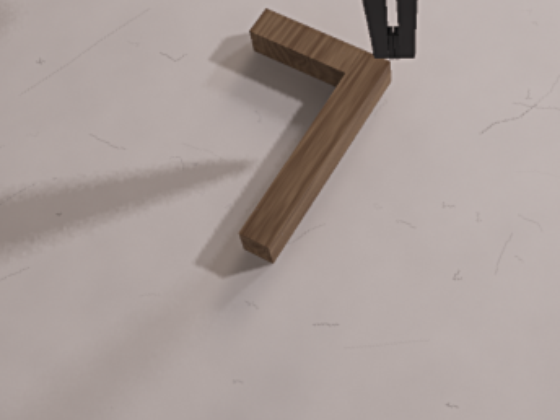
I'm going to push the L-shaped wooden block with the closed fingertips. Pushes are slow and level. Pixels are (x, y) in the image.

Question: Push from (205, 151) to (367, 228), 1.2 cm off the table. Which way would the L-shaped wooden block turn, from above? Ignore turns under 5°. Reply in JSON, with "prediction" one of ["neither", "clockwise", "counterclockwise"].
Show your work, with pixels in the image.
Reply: In the image, it goes mostly right.
The center of mass is at (315, 117).
The push's line passes below the center of mass.
Pushing right, below the center of mass, turns it counterclockwise.
Answer: {"prediction": "counterclockwise"}
